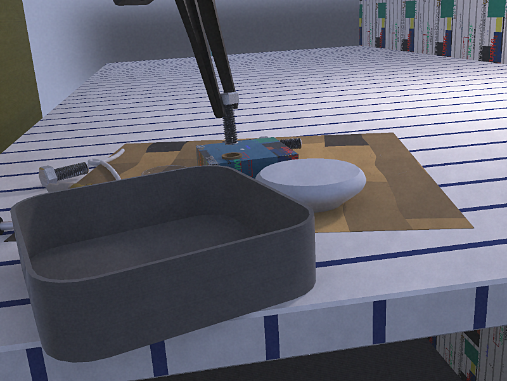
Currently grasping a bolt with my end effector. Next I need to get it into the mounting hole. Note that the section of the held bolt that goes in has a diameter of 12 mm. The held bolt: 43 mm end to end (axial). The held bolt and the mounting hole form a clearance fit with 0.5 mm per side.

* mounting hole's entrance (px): [231, 154]
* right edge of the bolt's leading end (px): [238, 143]
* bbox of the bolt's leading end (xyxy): [224, 142, 238, 145]
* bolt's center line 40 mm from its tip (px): [226, 96]
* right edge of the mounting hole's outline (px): [239, 154]
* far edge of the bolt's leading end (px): [231, 143]
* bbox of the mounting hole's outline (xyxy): [224, 153, 239, 156]
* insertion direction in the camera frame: [0.06, 0.95, 0.30]
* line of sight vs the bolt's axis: 83°
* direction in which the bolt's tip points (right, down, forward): [0.10, 0.97, 0.20]
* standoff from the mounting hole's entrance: 9 mm
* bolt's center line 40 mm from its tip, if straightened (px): [228, 96]
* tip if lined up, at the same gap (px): [231, 144]
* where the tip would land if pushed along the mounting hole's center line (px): [232, 153]

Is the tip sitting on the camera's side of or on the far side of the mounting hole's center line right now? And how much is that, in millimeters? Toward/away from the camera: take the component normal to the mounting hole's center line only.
Hard to tell from this view: probably between 1 mm to the far side and 16 mm to the far side. I'd look again from closer, or from another side.

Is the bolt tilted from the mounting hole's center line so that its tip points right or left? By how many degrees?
right, 2°

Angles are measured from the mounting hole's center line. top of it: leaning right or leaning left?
left

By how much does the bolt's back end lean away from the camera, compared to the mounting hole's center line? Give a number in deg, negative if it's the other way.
6

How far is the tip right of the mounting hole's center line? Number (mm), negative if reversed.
0
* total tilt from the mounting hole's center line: 6°
